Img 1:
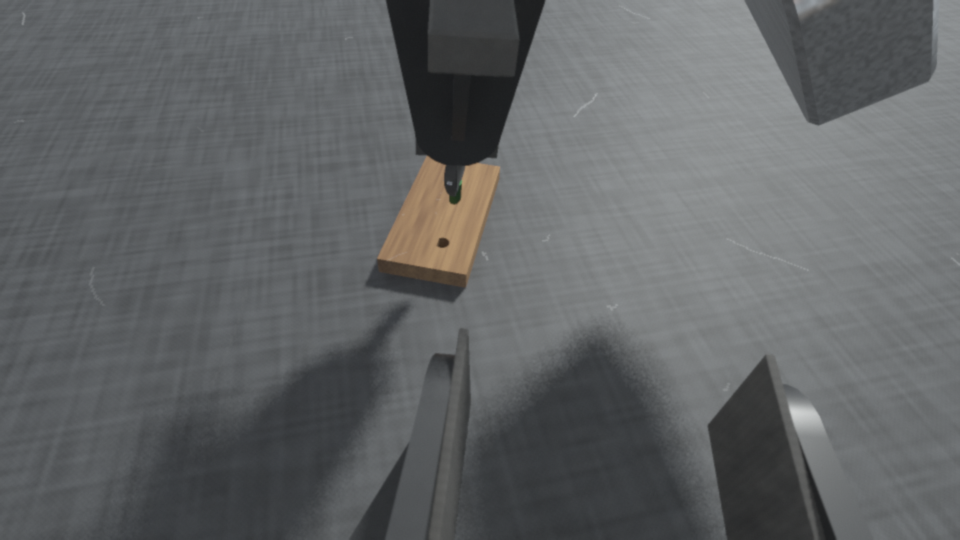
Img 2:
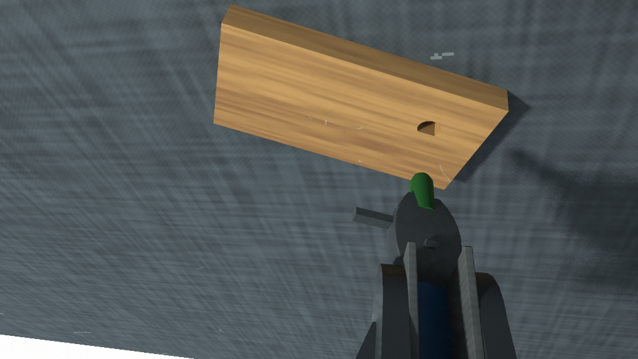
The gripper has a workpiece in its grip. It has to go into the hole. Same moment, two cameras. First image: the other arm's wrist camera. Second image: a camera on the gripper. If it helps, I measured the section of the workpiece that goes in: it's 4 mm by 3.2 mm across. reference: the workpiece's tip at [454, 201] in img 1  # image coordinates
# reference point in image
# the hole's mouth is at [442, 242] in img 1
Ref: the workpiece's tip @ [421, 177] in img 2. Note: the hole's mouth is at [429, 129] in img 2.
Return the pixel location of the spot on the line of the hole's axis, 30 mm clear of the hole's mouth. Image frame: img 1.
[440, 161]
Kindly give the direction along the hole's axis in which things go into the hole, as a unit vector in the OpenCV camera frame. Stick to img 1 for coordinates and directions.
[-0.03, 0.68, 0.73]
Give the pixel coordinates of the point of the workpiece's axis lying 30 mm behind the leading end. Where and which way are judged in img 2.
[428, 347]
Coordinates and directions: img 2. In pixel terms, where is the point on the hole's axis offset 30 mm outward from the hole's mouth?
[422, 263]
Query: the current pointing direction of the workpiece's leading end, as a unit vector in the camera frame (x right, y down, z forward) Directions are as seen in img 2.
[0.10, -0.77, 0.62]
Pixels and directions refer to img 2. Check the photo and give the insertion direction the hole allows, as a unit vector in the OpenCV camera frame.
[0.17, -0.79, 0.59]
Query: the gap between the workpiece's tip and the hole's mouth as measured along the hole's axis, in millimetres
15 mm
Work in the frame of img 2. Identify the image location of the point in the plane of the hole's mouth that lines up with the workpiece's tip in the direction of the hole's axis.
[424, 115]
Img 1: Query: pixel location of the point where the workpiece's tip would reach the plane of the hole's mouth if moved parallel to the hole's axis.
[454, 239]
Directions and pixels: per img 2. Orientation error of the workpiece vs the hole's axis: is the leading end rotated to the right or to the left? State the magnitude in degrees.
Left, 4 degrees
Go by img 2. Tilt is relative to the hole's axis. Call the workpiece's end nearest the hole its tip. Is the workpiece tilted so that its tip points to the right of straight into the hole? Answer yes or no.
no
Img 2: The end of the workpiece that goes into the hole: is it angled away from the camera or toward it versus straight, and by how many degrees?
Away from the camera, 2°
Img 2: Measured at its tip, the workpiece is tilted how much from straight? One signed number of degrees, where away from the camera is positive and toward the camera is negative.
+2°
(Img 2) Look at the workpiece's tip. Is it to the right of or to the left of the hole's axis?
Left
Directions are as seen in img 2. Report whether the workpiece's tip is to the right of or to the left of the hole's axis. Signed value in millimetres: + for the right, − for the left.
-1
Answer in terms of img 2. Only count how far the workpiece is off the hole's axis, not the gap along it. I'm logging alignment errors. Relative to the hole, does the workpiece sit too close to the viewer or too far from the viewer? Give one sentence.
It sits too close to the viewer.
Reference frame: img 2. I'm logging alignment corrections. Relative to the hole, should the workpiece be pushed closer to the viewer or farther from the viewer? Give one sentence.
It should be pushed farther from the viewer.
